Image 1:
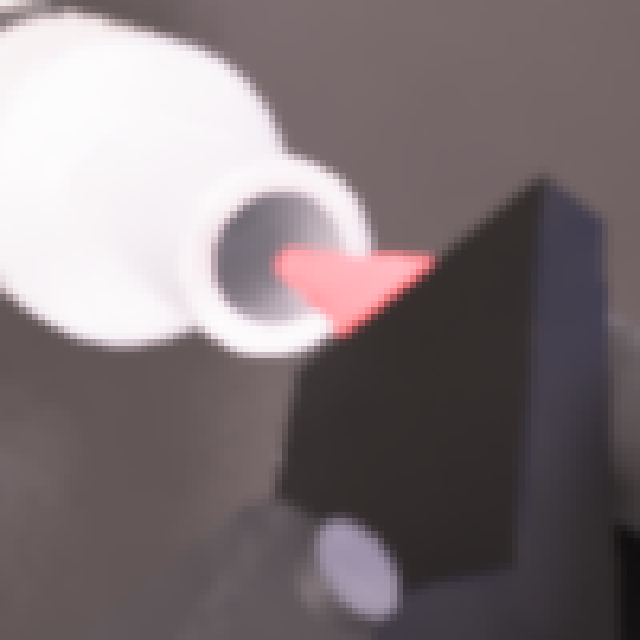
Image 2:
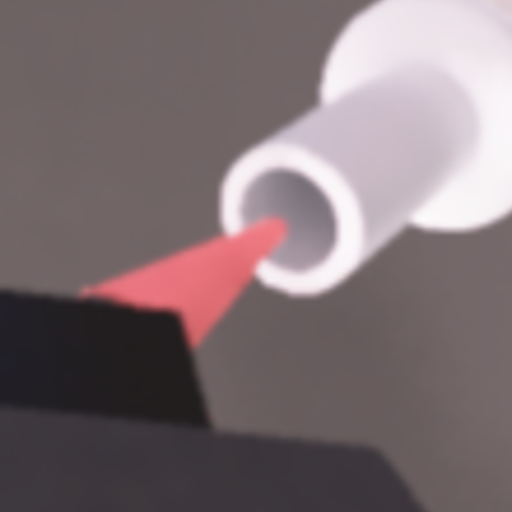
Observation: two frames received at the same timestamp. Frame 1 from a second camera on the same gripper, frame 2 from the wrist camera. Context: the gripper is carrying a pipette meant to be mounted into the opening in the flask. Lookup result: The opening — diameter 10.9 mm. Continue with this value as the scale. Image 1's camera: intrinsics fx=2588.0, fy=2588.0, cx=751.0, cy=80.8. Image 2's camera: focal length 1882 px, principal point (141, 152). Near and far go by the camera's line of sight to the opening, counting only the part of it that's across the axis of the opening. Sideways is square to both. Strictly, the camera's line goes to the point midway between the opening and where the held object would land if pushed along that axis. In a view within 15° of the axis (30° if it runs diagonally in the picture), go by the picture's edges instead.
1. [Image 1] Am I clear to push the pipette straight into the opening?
Yes. It's lined up and straight, so guide it straight in.
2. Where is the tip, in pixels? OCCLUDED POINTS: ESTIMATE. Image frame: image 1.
(291, 263)
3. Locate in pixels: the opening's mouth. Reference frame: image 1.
(278, 258)
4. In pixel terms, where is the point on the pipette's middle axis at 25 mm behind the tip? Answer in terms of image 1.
(424, 325)
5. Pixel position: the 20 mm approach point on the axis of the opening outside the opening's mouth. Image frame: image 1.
(379, 305)
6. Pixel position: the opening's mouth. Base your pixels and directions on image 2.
(288, 220)
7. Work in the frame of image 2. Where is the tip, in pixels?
(277, 227)
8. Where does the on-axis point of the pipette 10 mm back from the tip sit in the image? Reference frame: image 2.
(226, 265)
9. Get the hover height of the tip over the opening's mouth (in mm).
2.4
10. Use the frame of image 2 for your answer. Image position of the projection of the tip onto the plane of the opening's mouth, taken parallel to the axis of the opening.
(288, 219)
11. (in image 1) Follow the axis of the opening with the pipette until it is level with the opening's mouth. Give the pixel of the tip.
(280, 258)
